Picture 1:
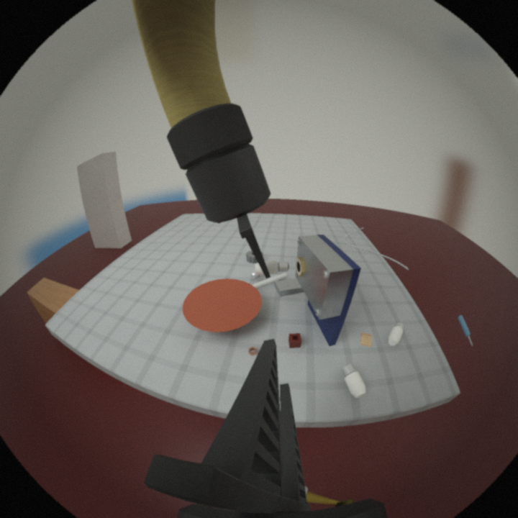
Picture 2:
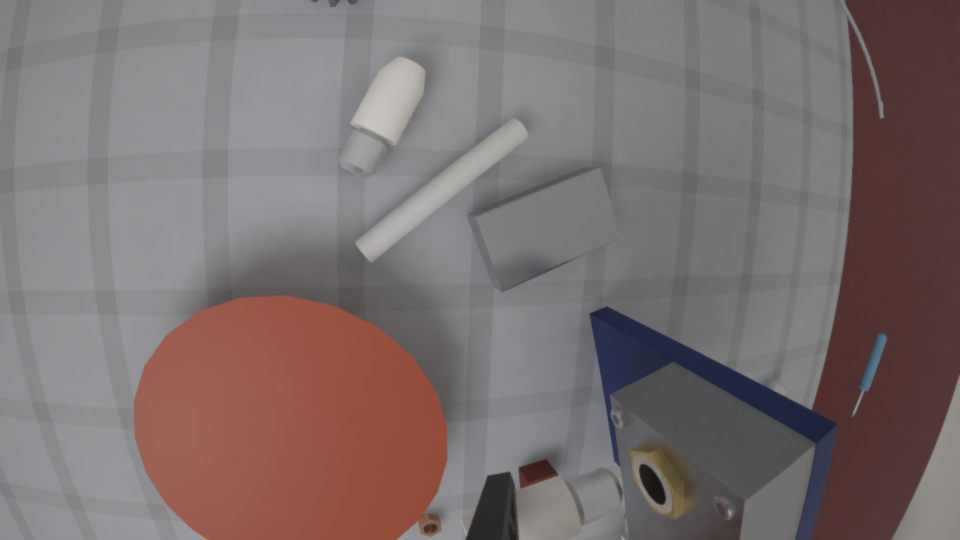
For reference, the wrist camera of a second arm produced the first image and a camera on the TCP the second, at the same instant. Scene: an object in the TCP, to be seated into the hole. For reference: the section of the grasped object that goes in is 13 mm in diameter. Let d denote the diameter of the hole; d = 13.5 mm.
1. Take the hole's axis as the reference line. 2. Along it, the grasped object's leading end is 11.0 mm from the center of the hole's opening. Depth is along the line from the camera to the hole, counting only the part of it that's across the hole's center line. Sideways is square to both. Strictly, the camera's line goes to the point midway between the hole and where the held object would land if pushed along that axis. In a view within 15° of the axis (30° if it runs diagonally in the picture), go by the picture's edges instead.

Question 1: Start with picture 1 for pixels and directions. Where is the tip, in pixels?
(288, 266)
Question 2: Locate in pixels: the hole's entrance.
(298, 266)
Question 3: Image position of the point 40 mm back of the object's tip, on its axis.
(255, 268)
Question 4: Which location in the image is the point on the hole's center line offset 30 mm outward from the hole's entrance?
(274, 269)
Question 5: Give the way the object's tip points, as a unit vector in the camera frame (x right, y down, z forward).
[1.00, -0.08, 0.06]
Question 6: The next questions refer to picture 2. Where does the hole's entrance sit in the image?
(652, 484)
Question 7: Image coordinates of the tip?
(614, 486)
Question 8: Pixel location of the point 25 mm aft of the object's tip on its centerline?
(527, 520)
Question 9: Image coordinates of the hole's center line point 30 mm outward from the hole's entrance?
(556, 534)
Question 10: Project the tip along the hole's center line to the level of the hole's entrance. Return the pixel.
(648, 468)
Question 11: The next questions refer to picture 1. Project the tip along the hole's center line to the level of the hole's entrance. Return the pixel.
(297, 265)
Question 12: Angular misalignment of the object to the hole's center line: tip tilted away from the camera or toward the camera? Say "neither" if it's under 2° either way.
toward
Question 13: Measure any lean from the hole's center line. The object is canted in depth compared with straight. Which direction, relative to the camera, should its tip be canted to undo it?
Away from the camera
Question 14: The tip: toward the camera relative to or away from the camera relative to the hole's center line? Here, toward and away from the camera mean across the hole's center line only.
away
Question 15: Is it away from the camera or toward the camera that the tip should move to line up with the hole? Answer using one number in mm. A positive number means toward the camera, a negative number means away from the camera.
5
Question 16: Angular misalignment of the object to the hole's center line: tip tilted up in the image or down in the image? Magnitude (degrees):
down, 1°
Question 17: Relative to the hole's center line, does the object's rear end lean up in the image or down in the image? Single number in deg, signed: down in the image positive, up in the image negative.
-1
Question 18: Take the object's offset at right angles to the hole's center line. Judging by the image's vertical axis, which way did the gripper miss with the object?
Up
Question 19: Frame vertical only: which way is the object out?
Toward the top
